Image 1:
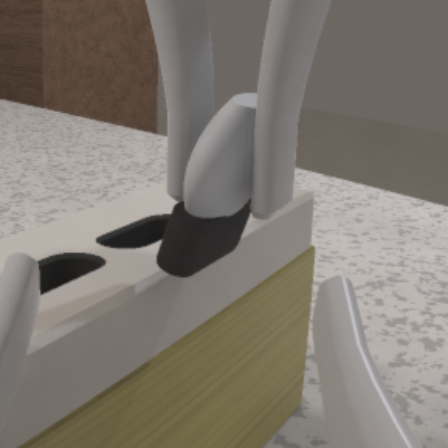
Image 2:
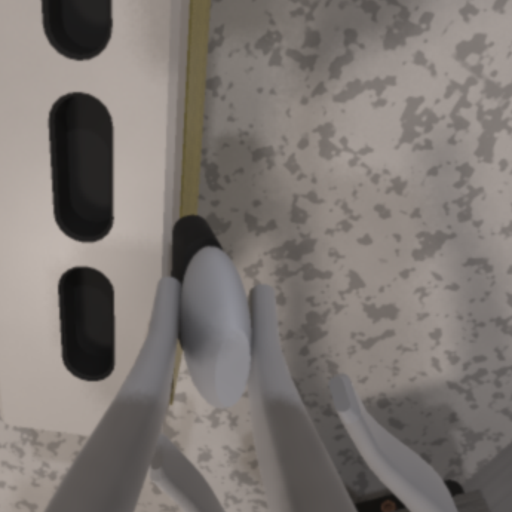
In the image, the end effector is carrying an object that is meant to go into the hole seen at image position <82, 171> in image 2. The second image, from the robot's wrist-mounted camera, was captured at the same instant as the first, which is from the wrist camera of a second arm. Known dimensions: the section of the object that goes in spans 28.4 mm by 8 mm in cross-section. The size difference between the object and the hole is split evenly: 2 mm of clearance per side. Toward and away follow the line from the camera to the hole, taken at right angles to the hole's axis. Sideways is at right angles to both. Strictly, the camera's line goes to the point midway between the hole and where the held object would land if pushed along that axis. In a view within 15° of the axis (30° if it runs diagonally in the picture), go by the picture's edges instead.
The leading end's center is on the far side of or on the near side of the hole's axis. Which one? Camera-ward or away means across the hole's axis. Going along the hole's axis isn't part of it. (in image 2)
far side
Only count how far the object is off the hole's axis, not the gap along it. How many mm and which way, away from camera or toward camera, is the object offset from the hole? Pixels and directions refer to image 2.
10 mm away from the camera.
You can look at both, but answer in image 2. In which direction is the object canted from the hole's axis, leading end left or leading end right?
left
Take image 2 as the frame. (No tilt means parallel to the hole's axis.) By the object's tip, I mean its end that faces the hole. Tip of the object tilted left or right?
Left
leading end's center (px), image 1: [197, 254]
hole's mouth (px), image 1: [148, 230]
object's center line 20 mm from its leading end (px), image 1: [229, 168]
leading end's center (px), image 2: [187, 270]
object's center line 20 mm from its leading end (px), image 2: [210, 321]
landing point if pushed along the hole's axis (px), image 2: [189, 263]
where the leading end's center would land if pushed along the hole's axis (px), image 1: [197, 269]
